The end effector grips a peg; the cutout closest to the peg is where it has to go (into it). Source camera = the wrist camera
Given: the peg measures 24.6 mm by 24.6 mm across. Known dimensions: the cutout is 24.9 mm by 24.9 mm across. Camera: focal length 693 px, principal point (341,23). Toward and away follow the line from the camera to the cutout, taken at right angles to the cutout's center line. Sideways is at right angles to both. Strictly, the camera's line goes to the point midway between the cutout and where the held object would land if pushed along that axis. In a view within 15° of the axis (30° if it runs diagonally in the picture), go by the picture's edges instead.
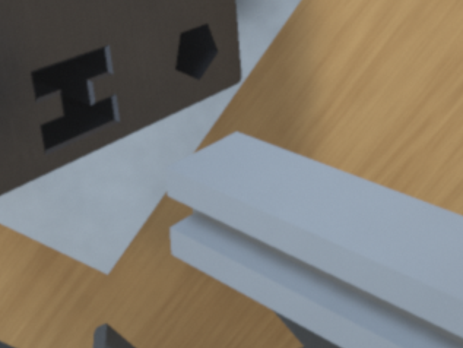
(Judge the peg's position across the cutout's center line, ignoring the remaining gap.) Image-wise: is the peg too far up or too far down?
Too far down
